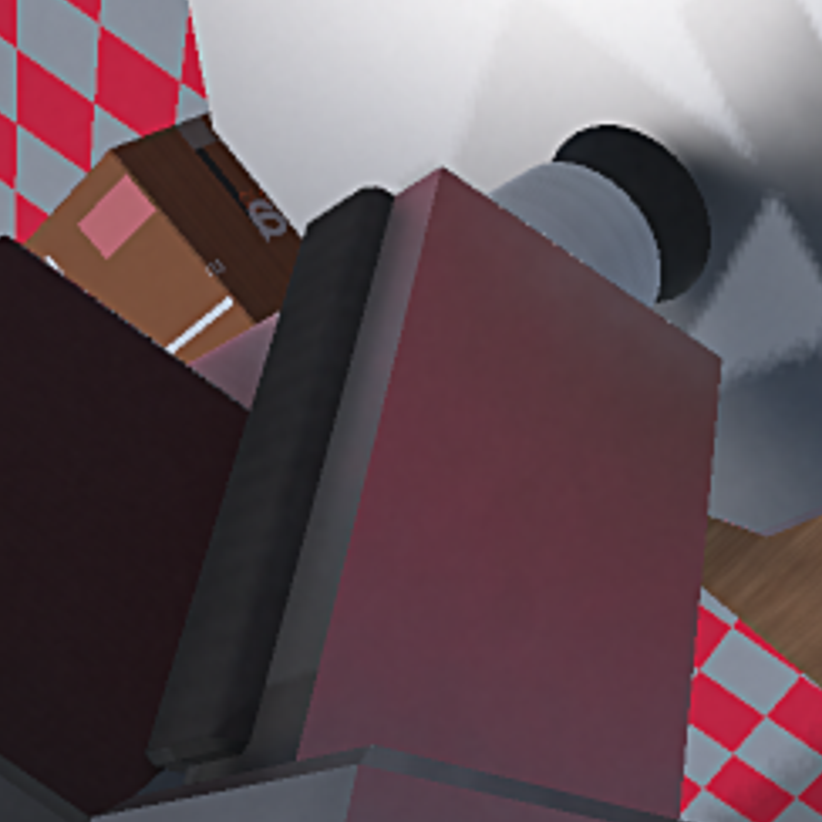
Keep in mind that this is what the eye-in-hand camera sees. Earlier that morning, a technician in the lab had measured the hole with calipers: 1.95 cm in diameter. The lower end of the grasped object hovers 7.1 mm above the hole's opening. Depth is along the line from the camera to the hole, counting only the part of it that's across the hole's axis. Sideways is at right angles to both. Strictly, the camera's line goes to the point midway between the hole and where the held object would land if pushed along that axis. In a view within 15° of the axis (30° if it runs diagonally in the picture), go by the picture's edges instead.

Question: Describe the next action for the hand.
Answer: It's lined up and straight, so guide it straight in.
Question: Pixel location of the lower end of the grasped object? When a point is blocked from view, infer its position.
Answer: (590, 243)
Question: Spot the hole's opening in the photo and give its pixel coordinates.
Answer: (627, 217)
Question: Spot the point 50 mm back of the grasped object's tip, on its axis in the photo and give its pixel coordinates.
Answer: (202, 519)
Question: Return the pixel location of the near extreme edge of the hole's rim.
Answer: (689, 173)
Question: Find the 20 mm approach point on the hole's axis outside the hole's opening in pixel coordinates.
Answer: (519, 295)
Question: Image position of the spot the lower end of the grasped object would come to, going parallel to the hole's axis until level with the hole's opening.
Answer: (625, 218)
